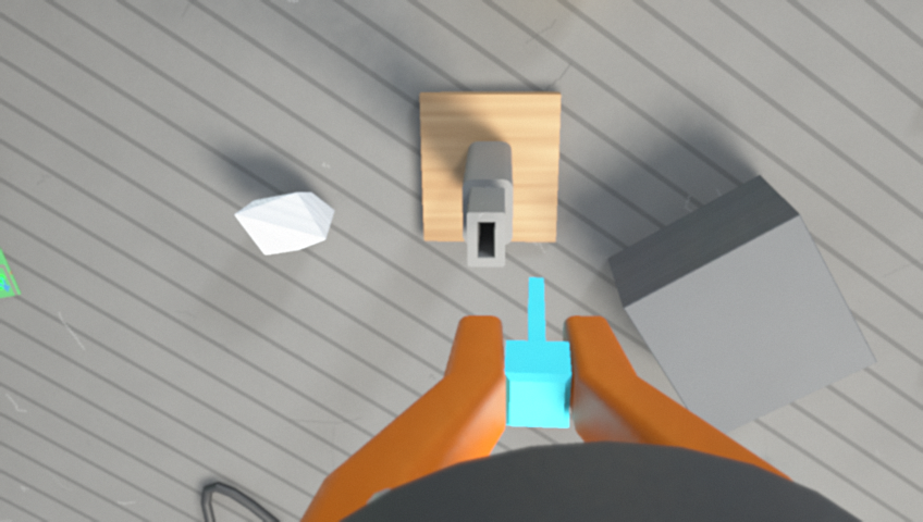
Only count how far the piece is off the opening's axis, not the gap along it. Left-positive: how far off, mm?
-10.5 mm

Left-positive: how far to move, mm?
10.5 mm

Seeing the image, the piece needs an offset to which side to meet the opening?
The left

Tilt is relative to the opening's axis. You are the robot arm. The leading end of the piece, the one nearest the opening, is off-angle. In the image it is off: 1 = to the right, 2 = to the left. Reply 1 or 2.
1

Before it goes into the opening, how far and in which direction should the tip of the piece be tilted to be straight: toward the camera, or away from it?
4° away from the camera

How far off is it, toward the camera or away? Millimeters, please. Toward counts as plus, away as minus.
-3.6 mm
